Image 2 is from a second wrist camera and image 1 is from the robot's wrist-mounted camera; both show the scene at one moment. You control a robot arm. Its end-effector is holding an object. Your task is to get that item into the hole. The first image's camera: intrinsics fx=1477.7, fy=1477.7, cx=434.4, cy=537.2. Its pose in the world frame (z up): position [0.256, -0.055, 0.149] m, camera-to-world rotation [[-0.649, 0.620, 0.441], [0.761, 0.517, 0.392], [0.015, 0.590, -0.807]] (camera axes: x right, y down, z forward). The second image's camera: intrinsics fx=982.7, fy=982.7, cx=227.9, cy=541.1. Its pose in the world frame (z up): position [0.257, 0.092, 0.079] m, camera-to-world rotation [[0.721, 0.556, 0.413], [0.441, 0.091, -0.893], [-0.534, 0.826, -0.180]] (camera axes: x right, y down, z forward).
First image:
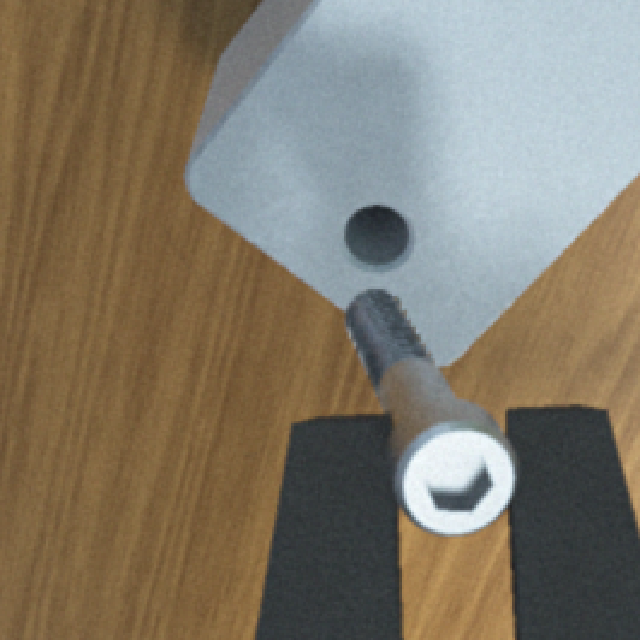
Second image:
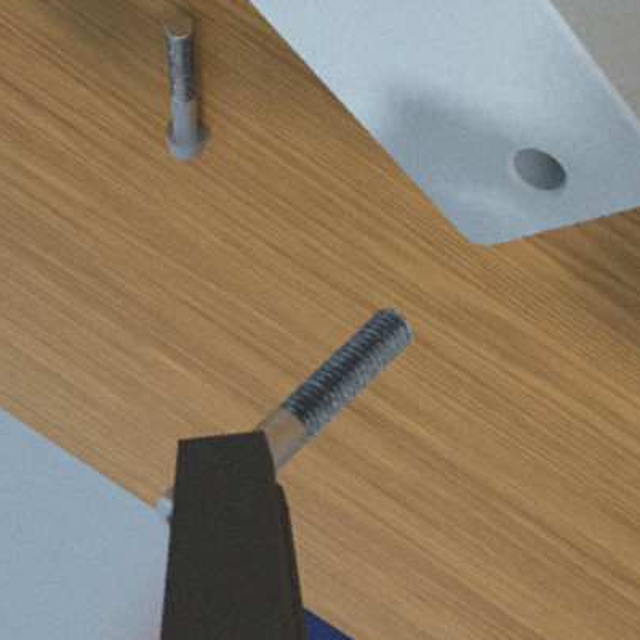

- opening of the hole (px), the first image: [376, 238]
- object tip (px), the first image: [374, 316]
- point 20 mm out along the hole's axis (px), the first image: [373, 320]
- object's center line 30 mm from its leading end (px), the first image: [433, 433]
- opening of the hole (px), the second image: [536, 173]
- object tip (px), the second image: [395, 325]
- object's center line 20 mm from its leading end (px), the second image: [293, 423]
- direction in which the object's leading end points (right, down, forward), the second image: [0.68, -0.67, 0.30]
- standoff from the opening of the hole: 28.6 mm
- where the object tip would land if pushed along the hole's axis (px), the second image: [503, 157]
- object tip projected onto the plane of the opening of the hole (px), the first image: [379, 196]
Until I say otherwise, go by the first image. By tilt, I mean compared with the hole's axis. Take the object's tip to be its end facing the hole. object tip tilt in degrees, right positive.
-9.5
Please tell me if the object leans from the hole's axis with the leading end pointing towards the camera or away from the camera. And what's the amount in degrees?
away, 10.4°
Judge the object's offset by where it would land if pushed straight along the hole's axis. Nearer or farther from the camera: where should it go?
farther
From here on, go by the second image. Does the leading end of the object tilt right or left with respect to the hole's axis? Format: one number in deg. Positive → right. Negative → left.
11.7
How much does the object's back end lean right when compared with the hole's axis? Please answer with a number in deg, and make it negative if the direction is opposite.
-11.7
